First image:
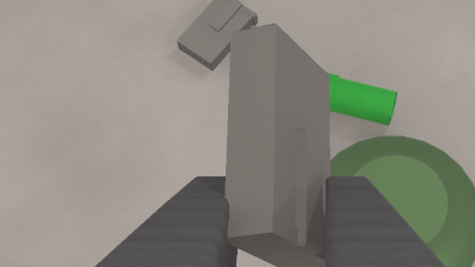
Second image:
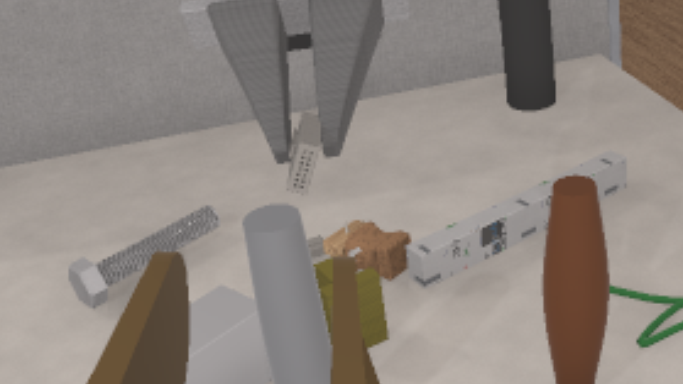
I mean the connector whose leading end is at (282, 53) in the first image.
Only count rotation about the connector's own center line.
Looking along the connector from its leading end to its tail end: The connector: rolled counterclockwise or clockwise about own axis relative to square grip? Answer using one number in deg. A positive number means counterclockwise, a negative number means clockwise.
-23

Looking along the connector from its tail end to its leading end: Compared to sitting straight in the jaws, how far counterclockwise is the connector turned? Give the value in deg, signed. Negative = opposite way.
23

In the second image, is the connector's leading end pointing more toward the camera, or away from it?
toward

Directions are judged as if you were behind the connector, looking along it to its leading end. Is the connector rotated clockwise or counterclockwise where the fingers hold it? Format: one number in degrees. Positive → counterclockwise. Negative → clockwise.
23
